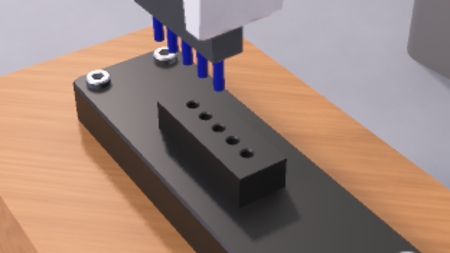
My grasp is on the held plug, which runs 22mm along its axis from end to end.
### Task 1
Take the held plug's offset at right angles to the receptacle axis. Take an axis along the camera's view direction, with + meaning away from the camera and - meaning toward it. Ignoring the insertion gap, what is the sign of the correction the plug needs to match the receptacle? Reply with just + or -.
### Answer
+
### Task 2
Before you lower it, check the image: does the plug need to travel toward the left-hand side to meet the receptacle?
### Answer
No
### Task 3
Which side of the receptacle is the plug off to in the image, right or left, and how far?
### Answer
Left, 5.7 mm
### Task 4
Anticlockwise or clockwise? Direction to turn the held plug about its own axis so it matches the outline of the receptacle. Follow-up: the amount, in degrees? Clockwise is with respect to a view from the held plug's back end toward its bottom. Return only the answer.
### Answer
0°
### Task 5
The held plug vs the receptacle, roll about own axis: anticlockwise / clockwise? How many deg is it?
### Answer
0°
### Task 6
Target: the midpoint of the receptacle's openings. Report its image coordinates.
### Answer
[218, 127]
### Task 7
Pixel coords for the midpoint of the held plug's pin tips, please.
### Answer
[187, 62]
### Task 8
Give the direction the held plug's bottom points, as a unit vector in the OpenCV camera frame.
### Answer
[0.04, 0.79, 0.61]
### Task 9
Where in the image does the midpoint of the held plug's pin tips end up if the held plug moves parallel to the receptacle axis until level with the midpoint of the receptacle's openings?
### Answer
[191, 159]
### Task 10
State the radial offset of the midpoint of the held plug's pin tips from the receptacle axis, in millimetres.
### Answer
11.6 mm
